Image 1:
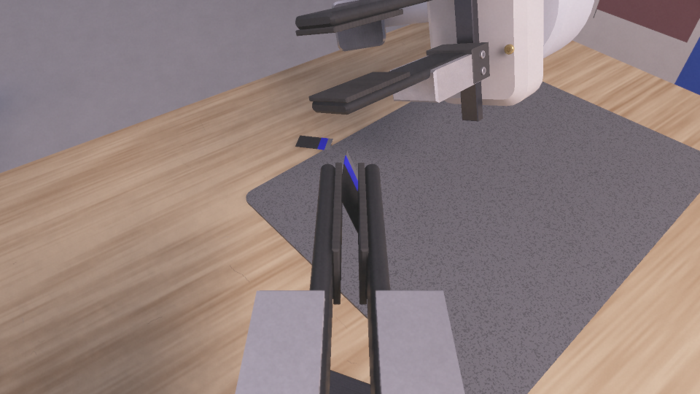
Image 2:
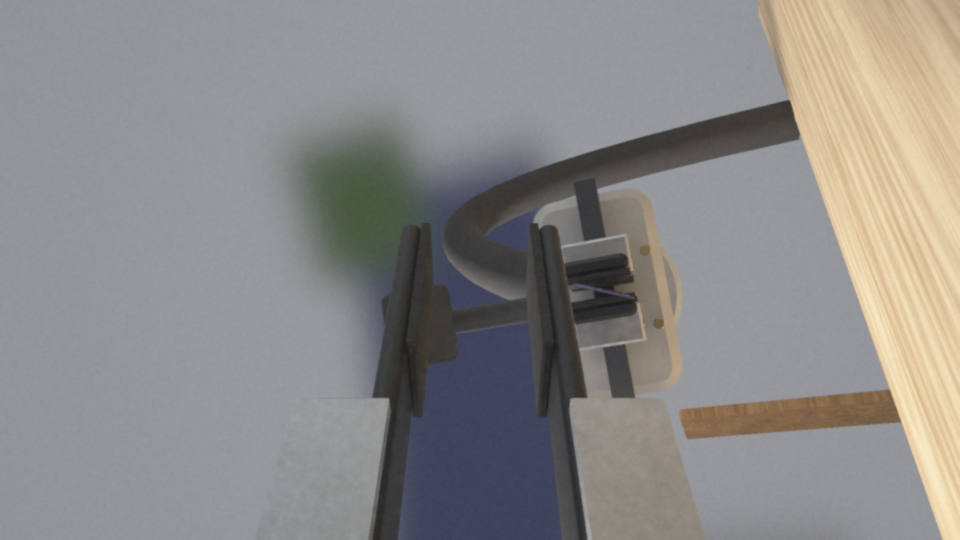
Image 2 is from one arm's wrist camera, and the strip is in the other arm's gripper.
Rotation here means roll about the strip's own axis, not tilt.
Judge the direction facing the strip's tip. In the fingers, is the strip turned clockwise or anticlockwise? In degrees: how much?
Clockwise, 22.6°
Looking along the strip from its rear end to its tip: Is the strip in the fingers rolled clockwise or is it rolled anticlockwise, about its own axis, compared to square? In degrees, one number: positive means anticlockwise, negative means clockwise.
22.6
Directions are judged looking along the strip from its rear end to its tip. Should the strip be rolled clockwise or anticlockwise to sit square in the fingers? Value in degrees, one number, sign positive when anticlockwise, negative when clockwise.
-22.6
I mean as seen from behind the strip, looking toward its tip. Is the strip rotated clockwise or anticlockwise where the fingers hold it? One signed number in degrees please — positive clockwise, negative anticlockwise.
-22.6
